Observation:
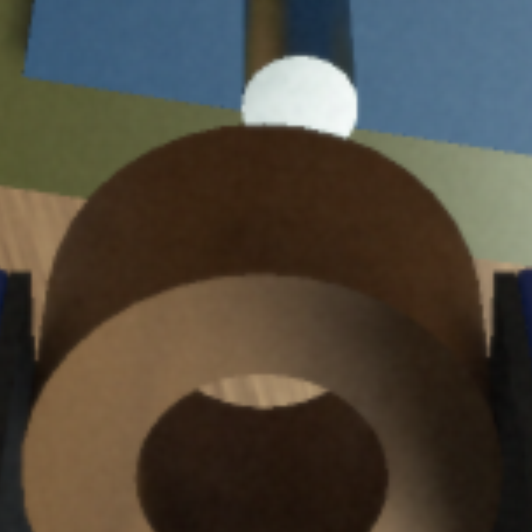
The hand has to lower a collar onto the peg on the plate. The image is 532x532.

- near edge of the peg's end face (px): (299, 56)
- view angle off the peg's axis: 28°
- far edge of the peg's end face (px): (300, 158)
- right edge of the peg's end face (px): (357, 107)
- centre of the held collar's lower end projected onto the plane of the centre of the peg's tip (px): (263, 110)
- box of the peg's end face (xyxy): [242, 56, 357, 158]
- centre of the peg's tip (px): (299, 108)
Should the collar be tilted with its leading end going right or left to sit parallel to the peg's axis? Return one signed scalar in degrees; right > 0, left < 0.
0
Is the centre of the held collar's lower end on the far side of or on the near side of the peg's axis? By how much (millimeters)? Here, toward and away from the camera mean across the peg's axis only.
far side, 0.1 mm
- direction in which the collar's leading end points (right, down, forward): [0.01, -0.45, 0.89]
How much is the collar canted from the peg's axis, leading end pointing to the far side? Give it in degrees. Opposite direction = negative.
0
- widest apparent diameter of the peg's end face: 115 px
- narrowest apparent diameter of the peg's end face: 102 px
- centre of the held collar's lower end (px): (263, 312)
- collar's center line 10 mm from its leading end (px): (262, 427)
